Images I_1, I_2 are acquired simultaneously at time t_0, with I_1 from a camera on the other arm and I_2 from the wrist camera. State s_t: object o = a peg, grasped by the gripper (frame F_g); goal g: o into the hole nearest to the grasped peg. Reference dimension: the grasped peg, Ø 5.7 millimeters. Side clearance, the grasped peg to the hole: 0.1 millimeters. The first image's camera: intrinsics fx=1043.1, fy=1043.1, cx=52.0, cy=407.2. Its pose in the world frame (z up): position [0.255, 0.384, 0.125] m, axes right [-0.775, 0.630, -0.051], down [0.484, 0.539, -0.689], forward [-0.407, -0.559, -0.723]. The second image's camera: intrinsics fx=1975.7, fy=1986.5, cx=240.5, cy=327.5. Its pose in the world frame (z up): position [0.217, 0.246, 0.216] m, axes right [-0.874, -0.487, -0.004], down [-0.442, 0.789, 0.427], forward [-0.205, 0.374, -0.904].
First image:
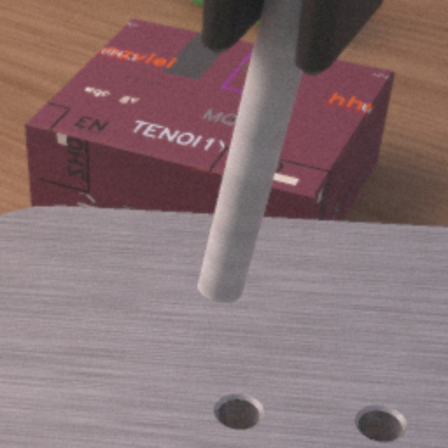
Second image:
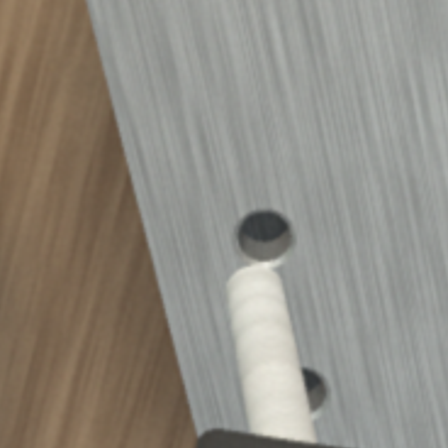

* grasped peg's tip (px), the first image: [220, 288]
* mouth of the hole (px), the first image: [238, 411]
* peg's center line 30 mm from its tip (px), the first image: [276, 64]
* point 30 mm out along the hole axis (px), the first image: [258, 241]
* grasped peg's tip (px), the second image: [254, 290]
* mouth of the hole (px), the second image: [264, 239]
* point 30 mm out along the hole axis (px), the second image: [266, 360]
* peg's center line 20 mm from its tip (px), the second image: [276, 405]
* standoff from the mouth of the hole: 22.5 mm
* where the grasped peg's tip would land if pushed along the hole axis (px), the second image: [253, 205]
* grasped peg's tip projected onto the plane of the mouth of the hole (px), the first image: [209, 410]
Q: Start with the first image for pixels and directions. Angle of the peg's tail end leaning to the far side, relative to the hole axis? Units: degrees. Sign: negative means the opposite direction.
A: +4
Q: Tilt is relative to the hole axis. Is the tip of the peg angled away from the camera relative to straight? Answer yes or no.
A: no
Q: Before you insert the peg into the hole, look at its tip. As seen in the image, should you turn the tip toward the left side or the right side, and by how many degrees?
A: The right side, 8 degrees
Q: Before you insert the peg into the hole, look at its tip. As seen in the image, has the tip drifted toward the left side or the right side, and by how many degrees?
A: The left side, 8 degrees
